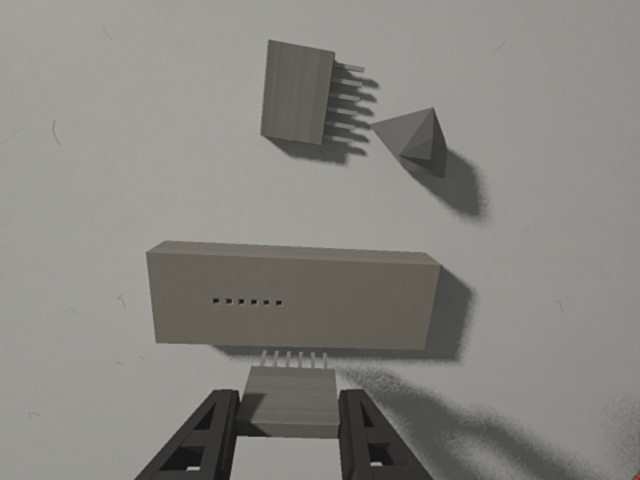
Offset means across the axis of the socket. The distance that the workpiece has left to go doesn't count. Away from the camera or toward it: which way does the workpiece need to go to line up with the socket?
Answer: toward
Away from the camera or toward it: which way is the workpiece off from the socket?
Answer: away
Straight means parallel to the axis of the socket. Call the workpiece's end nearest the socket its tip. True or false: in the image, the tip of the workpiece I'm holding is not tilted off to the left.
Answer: True
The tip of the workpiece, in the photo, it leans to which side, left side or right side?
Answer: right
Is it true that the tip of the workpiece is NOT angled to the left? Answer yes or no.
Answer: yes
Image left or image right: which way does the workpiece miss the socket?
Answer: Image right
